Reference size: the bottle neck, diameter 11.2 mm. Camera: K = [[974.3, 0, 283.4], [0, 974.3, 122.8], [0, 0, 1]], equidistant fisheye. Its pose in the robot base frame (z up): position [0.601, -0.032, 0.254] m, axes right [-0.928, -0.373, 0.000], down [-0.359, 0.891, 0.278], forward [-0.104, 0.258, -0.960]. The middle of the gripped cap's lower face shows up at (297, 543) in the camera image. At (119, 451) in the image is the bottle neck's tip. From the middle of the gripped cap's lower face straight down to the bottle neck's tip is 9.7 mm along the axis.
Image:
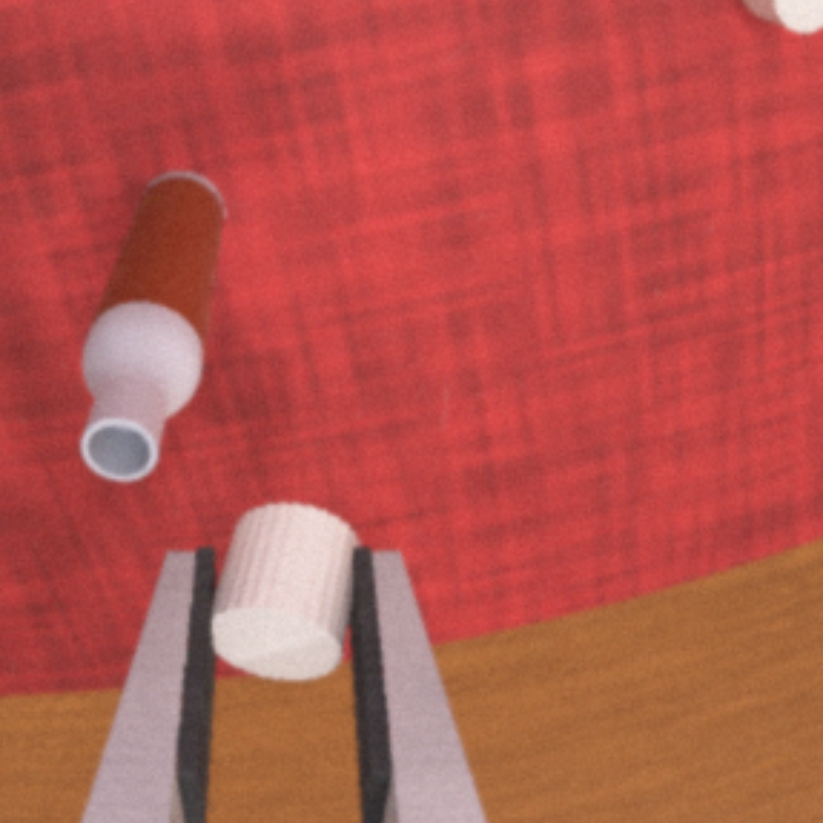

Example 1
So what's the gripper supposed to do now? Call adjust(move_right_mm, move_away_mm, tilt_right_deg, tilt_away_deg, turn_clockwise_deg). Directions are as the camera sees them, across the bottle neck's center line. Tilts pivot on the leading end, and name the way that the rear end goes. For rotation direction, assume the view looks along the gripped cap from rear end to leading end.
adjust(-26.6, -5.5, 10, -13, 0)
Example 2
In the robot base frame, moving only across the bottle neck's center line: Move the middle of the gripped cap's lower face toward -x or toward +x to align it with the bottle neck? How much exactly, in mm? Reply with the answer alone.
+x, 27 mm
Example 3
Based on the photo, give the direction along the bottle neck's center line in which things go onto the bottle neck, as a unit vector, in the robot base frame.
[0.00, 0.00, -1.00]
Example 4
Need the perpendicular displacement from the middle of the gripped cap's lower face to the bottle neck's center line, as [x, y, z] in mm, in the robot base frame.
[27.1, 1.5, 0.0]
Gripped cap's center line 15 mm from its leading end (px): (276, 630)
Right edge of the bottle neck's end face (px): (157, 456)
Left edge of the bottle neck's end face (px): (80, 445)
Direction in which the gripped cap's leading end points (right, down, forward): [0.19, -0.46, 0.87]
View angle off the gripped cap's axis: 53 degrees
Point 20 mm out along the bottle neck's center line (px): (96, 539)
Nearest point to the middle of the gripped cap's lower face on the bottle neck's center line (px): (108, 491)
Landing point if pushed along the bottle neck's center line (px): (297, 501)
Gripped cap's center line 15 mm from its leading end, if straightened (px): (299, 618)
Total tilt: 16 degrees
